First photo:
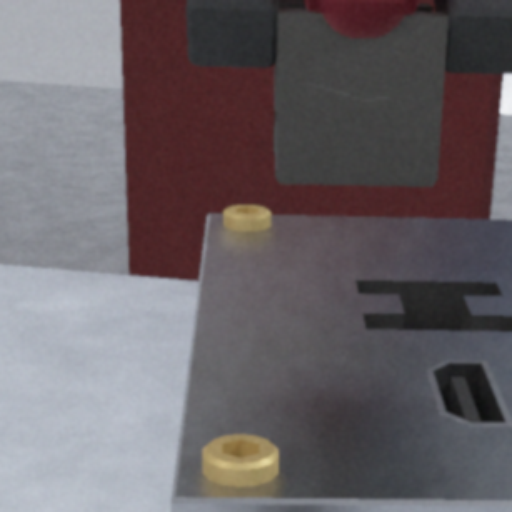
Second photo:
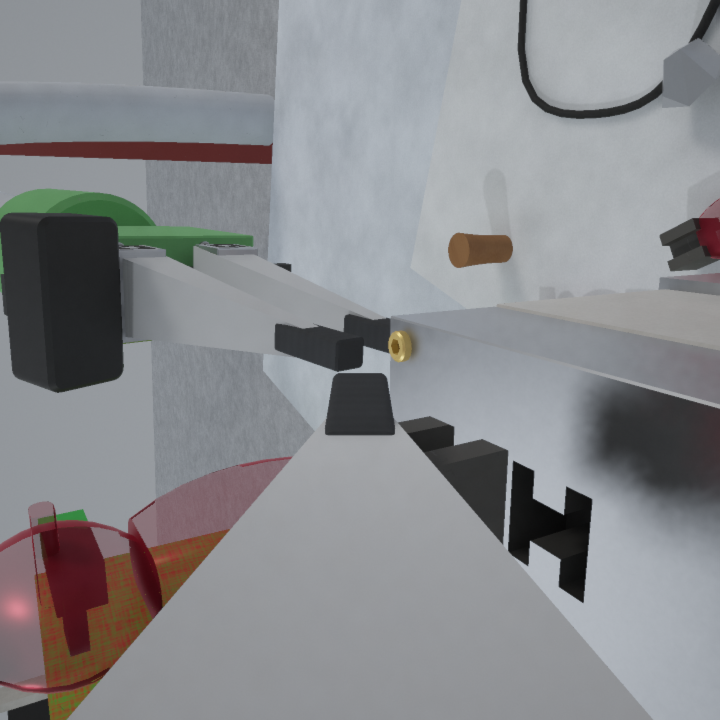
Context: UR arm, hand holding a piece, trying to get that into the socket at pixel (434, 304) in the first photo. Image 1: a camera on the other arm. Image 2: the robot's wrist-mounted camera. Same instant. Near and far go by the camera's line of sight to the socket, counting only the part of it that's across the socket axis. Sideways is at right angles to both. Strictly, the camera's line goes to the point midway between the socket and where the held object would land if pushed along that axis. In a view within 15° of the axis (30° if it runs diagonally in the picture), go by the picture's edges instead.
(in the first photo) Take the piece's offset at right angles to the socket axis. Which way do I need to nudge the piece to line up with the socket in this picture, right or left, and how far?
Right, 10.1 mm
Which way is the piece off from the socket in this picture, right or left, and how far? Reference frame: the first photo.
Left, 10.1 mm
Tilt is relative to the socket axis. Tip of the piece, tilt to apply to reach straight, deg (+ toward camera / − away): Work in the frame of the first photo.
-2°
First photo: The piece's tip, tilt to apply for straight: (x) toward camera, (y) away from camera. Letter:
y
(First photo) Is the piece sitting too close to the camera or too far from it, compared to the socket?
Too close
